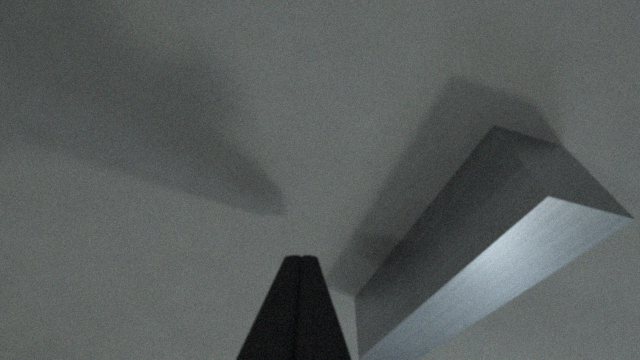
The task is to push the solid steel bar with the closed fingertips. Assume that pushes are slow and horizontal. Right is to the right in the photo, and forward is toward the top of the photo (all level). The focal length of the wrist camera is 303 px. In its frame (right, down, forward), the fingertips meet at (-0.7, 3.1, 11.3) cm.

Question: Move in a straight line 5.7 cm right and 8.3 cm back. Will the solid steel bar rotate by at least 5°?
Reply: Yes
